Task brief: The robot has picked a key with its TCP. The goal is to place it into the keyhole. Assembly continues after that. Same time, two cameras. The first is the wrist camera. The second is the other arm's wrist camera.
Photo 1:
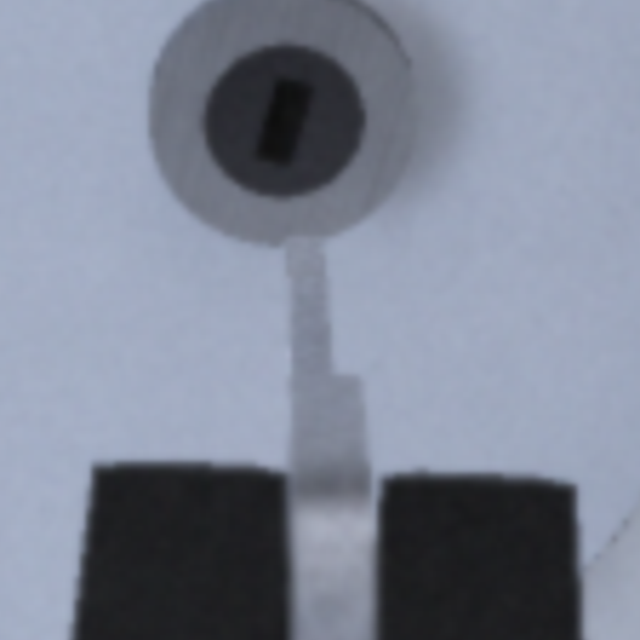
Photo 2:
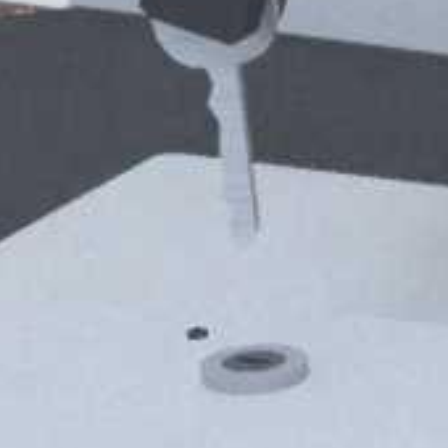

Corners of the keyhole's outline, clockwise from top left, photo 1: (277, 76), (315, 86), (290, 167), (253, 158)
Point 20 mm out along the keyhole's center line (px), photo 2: (245, 257)
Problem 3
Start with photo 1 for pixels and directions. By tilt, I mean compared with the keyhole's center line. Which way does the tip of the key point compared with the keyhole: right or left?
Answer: Right
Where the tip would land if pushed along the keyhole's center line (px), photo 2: (253, 361)
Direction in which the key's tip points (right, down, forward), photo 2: [0.11, 0.93, 0.34]
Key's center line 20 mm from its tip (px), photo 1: (311, 390)
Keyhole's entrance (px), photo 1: (284, 122)
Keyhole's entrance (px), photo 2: (253, 361)
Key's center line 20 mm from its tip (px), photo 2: (230, 137)
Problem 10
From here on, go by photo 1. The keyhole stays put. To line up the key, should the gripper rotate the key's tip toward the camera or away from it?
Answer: Rotate the tip 2° toward the camera.
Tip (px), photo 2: (243, 246)
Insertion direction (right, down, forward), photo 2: [0.07, 0.95, 0.31]
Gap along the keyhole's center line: 22.1 mm
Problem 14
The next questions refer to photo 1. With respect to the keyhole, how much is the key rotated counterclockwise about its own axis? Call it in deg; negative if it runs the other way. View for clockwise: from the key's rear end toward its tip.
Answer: +16
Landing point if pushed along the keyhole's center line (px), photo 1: (282, 122)
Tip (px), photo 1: (303, 249)
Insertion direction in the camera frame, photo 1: [-0.06, -0.52, 0.85]
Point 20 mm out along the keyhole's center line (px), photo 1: (302, 235)
